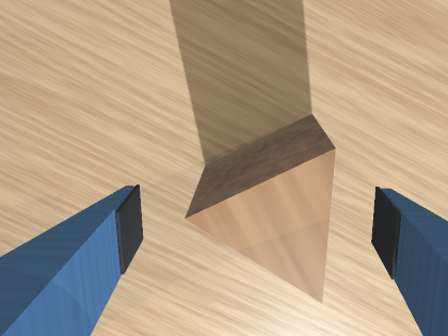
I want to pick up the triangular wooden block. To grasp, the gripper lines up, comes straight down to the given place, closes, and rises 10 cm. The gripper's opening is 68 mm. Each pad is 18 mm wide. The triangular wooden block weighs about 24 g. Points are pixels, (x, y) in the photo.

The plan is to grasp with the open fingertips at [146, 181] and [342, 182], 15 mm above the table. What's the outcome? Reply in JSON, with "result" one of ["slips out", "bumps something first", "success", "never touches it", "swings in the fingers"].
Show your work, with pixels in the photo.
Way in: clear.
The fingers overlap it by 27 mm from their tips.
Width at the pads: 39 mm
Once gripped, the pads press on it head-on.
Weight: about 24 g
Center of mass: [276, 193], 6 mm horizontally from the middle of where it's gripped
The pads can hold that.
Answer: {"result": "success"}
